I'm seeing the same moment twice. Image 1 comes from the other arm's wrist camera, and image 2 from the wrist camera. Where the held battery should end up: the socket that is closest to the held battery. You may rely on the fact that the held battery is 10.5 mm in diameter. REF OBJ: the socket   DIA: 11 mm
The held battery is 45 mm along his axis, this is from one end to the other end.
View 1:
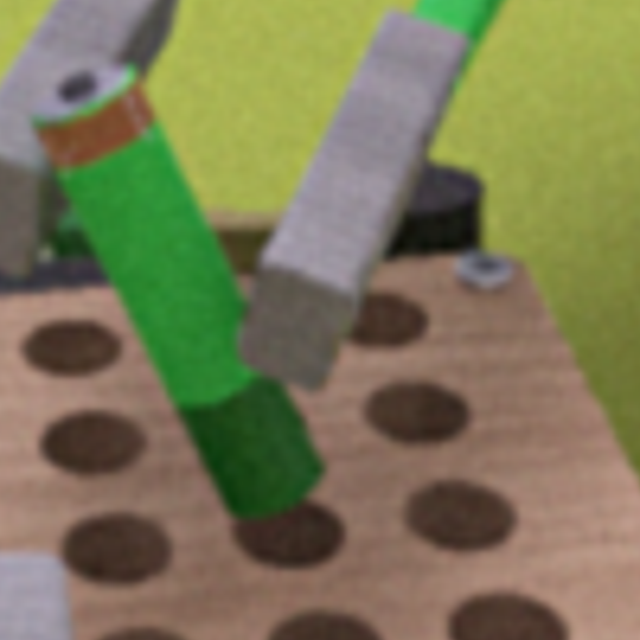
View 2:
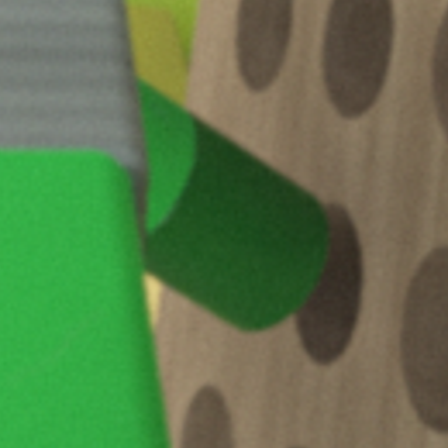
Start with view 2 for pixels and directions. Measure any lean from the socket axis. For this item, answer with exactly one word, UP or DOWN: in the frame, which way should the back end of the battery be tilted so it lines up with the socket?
DOWN
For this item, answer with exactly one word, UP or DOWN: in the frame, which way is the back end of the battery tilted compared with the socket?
UP
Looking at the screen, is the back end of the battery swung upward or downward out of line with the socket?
upward
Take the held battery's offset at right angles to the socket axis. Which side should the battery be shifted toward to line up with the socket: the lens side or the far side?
the far side
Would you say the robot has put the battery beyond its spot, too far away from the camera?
No
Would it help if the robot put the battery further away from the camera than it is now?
Yes
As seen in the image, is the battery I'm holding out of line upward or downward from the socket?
upward
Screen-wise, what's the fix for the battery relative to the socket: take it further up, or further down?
Take it further down on the screen.
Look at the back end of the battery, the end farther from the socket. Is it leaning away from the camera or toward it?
Toward it
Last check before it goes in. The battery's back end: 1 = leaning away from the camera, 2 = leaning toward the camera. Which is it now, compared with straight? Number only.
2
